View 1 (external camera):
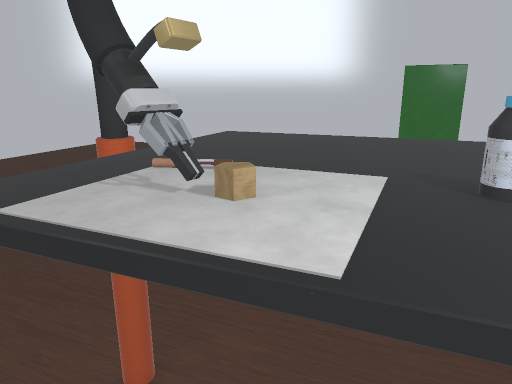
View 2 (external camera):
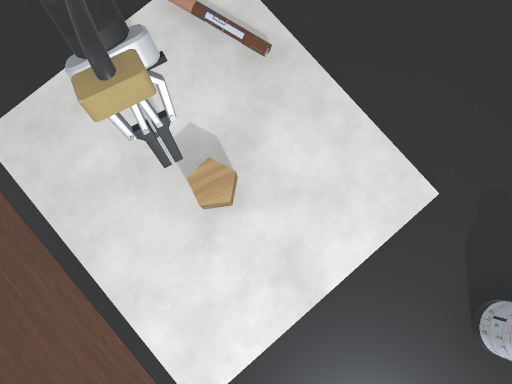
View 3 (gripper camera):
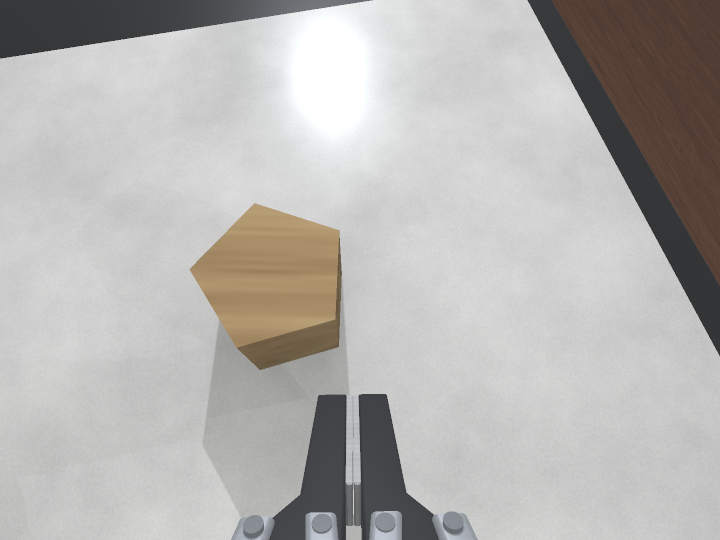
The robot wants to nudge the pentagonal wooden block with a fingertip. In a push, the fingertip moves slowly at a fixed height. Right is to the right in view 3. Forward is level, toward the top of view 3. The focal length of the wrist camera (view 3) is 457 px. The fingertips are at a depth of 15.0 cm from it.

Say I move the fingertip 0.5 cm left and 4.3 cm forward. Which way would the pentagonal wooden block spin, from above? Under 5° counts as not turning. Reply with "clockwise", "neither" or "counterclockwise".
counterclockwise

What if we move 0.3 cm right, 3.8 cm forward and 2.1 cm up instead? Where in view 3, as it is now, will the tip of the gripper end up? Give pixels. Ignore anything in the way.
(362, 283)

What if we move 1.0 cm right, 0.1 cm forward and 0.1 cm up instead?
(381, 410)

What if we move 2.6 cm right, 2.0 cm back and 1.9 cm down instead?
(425, 477)

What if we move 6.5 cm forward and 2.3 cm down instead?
(353, 259)
